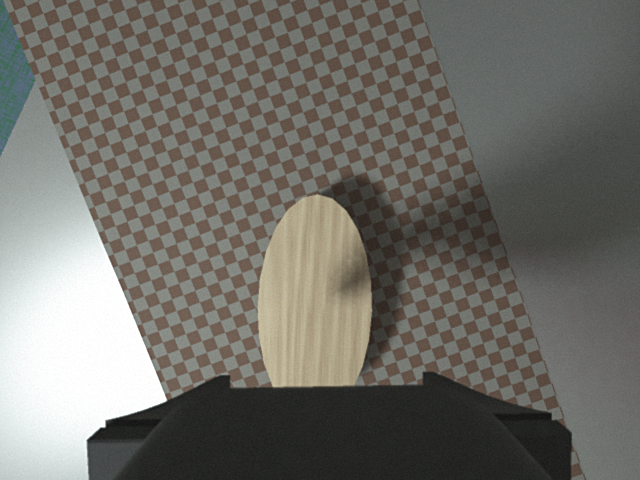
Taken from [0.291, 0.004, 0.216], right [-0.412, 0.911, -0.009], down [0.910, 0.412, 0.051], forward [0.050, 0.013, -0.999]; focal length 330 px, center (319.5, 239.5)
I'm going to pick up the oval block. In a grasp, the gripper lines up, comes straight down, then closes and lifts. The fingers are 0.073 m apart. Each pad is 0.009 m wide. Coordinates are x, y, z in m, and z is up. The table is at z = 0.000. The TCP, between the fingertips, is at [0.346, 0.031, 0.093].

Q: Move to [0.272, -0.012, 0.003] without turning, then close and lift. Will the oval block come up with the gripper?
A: No.

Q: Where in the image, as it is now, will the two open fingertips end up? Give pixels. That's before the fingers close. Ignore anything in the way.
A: [255, 187] and [369, 184]

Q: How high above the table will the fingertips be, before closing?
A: 0.003 m

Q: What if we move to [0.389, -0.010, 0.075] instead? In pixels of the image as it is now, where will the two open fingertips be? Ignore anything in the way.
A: [120, 414] and [285, 412]

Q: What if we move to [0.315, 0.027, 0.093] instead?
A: [254, 308] and [448, 305]

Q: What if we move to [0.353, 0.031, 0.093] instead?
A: [223, 402] and [414, 399]

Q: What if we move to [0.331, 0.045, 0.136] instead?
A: [261, 440] and [555, 435]

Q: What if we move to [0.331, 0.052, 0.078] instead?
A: [300, 357] and [473, 354]

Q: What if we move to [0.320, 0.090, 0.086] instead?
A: [395, 380] and [578, 377]

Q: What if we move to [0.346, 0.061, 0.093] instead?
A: [302, 417] and [494, 414]
